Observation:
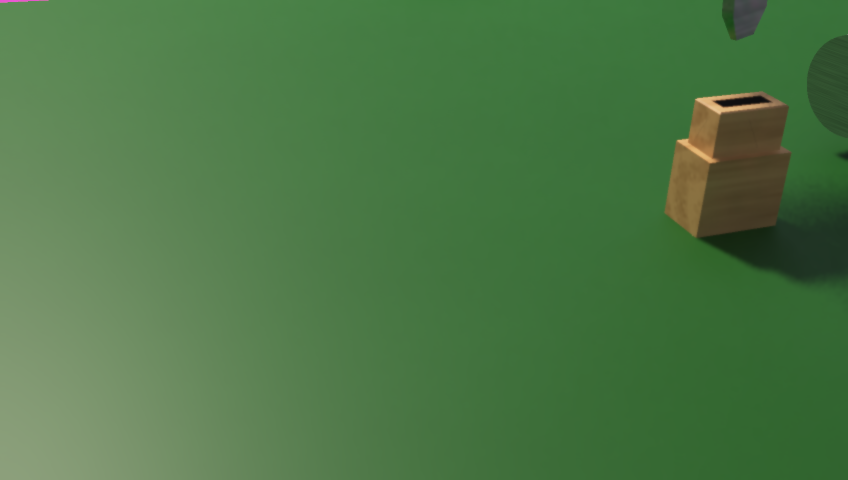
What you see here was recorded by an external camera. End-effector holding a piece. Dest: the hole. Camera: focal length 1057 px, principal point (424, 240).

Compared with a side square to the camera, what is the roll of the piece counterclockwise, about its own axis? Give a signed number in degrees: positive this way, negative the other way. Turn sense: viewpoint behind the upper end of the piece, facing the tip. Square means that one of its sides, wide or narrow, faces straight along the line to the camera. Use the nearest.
-34

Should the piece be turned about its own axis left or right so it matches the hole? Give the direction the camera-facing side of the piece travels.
left

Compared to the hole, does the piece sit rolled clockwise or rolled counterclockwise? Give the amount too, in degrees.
18° counterclockwise

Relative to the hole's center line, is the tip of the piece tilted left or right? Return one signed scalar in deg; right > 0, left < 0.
5

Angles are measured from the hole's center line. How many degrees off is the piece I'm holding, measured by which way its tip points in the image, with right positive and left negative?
5°

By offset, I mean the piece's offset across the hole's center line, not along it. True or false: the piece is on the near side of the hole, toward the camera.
True

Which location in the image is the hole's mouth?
(742, 101)

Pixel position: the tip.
(742, 36)

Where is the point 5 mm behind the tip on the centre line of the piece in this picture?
(744, 15)

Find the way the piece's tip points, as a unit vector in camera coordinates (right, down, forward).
[0.05, 0.89, 0.46]

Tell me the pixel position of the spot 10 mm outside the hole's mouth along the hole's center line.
(750, 61)

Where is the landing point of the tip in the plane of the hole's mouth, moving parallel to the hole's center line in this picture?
(728, 107)
